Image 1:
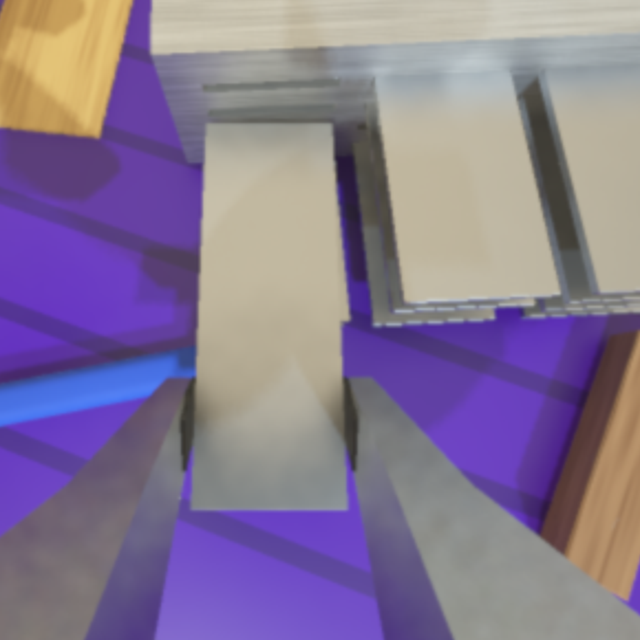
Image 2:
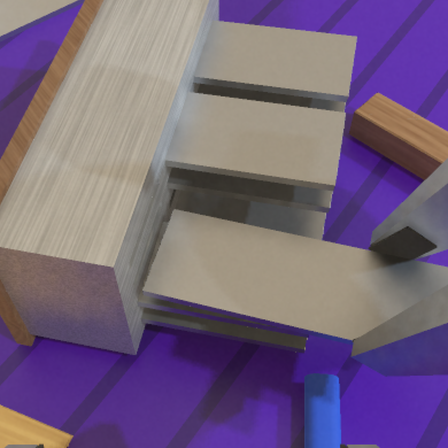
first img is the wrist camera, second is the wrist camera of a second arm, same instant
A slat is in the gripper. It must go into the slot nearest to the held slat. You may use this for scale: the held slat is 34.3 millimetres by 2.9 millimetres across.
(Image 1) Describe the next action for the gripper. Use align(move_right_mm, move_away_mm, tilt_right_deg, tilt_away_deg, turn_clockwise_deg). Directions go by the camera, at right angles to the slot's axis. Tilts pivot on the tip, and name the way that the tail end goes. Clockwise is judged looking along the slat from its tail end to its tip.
align(1.0, -1.9, 3, 0, 0)
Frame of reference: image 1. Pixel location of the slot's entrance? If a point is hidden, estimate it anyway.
[271, 110]
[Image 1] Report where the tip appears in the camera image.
[269, 125]
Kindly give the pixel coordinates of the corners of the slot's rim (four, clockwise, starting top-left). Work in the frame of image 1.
[207, 109], [336, 103], [334, 110], [208, 116]
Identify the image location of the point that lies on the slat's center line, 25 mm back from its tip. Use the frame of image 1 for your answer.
[269, 210]
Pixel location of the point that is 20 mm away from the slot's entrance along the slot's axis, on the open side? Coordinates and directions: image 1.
[276, 176]
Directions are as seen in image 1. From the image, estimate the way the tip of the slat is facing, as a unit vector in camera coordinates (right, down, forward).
[0.00, -0.96, 0.29]
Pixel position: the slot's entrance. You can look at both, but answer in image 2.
[148, 243]
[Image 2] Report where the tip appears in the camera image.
[158, 250]
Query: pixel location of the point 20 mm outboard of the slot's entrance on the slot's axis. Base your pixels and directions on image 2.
[206, 253]
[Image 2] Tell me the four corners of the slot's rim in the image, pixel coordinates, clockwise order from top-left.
[161, 199], [162, 206], [134, 289], [133, 283]
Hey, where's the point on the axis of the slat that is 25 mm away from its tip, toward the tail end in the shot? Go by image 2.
[231, 266]
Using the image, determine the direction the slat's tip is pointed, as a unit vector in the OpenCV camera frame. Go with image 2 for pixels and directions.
[-0.96, -0.22, 0.17]
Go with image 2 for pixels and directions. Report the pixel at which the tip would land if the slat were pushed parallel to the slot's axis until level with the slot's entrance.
[148, 248]
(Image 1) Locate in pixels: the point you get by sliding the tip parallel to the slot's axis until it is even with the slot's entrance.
[268, 114]
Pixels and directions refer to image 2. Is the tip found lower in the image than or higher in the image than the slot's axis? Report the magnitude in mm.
2 mm lower
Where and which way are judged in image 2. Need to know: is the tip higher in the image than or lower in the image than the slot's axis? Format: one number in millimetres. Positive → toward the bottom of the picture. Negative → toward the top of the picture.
2
